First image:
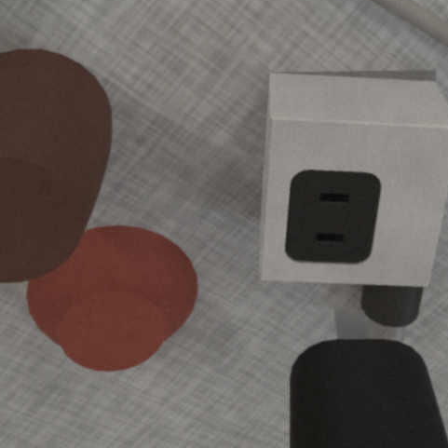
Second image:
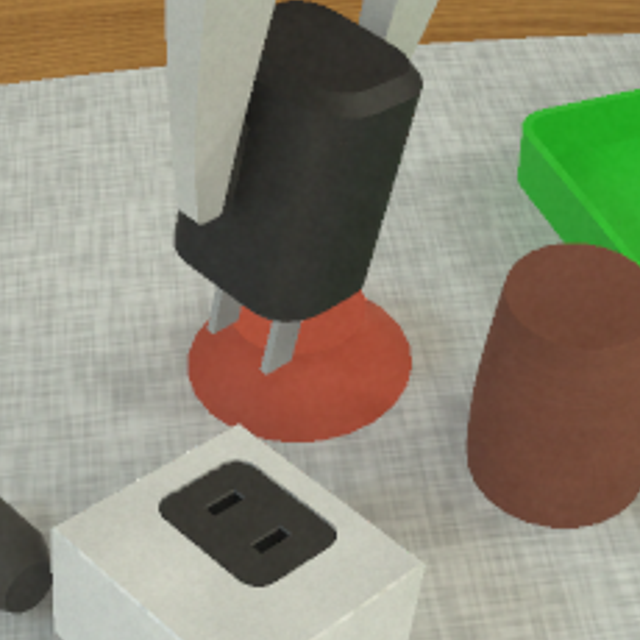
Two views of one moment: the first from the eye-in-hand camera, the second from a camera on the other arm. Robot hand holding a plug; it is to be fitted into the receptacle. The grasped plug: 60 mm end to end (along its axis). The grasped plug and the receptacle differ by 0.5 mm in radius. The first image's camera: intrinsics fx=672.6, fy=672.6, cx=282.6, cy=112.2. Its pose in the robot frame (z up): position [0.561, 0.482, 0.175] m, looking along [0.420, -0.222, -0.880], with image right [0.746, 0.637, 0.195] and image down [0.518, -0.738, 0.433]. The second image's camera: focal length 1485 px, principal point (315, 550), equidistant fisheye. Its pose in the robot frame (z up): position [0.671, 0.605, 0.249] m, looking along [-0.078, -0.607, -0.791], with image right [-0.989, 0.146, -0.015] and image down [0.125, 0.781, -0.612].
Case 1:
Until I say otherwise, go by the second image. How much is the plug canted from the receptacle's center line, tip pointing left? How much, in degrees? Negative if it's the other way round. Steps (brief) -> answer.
Tip at (248, 346)
50 mm back along its center line: (307, 100)
If it were straight, that would be at (275, 87)
The difference has a component of 33.5 px right
At about 6.64 px/mm, that's 33.5 / 6.64 = 5.0 mm
Its tail end leans asin(5.0 / 50) = 6° that way, so its tip points left
Final answer: 6

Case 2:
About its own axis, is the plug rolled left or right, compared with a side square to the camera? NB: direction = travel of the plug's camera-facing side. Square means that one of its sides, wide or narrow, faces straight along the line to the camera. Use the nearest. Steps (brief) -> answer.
Across its tip, its midline runs from (219, 324) to (278, 369)
Square to the camera, that would run from (208, 337) to (289, 355)
So it's rolled about 35° left
Final answer: left

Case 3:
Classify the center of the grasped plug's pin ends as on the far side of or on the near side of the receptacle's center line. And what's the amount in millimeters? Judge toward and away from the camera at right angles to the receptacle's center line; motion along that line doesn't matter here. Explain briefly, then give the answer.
The second image: tip at (248, 346), receptacle at (247, 520)
The first image: tip at (348, 337), receptacle at (332, 219)
Let g be the gap along the axis, d the offset away from the second image's camera, and s the offset to the right in the second image
s ≈ -2.9 mm
In the second image it looks 29.7 mm out along the axis: 0.72 g + 0.7 d + 0.01 s = 29.7
In the first image it looks -0.5 mm across the axis (right is positive): -0.87 d - 0.5 s = -0.5
Solving: g = 39.1 mm, d = 2.2 mm
Final answer: far side, 2.2 mm

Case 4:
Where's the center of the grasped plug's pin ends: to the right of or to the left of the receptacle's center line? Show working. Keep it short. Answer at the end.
Tip at (248, 346), receptacle at (247, 520)
Gap along the axis ≈ 39.1 mm
Pushed straight in, it lands at (232, 510)
Its miss has a component of 15.6 px left
Scale that way ≈ 5.31 px/mm
Offset = 15.6 / 5.31 = 2.9 mm
Final answer: left

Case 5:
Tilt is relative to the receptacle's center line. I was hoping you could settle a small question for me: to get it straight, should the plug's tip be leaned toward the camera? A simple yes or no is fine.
Yes

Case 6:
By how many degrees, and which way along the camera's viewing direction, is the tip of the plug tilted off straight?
3° away from the camera

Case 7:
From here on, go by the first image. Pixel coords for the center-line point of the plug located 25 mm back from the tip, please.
(360, 426)

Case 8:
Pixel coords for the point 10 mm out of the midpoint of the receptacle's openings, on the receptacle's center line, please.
(335, 241)

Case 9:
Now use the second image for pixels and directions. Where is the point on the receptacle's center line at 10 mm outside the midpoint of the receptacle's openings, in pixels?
(251, 481)

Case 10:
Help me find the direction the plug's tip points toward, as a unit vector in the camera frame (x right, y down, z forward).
[-0.20, 0.65, 0.73]

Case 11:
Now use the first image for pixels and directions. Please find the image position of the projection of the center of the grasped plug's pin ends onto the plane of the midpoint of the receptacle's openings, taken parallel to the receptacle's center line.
(331, 230)
